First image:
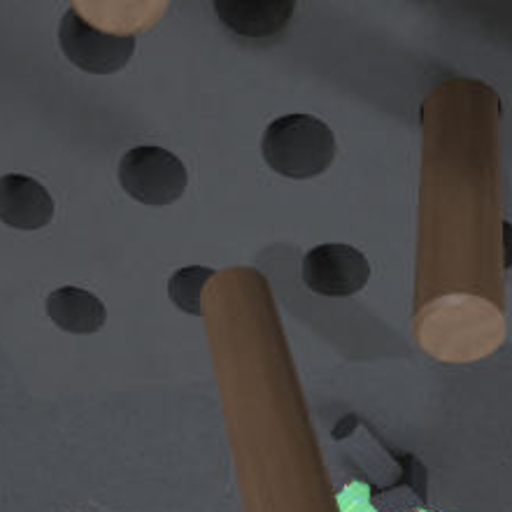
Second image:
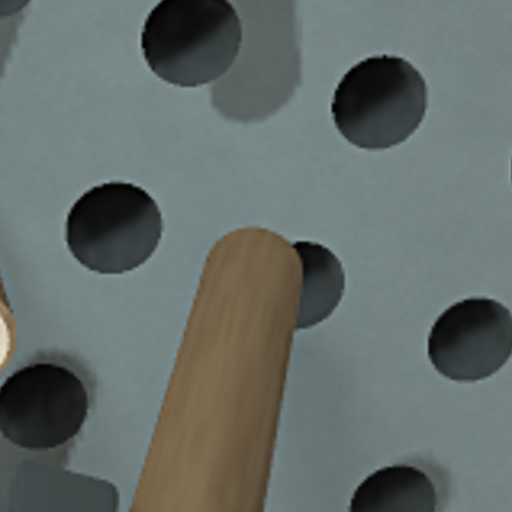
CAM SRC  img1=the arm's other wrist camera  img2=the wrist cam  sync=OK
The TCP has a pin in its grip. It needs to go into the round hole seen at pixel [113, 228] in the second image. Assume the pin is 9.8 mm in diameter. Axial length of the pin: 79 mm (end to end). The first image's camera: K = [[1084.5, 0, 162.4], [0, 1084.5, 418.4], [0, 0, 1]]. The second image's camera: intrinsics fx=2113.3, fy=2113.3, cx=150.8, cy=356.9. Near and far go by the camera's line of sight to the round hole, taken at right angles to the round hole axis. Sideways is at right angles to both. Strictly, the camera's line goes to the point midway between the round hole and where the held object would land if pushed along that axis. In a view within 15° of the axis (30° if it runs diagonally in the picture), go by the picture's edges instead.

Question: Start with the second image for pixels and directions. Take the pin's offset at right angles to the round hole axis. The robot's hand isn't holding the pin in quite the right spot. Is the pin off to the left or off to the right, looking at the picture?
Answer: It's off to the right.
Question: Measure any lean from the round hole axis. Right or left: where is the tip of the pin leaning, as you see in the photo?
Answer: right
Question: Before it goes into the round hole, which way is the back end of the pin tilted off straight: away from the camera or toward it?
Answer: The back end is tilted 12° toward the camera.
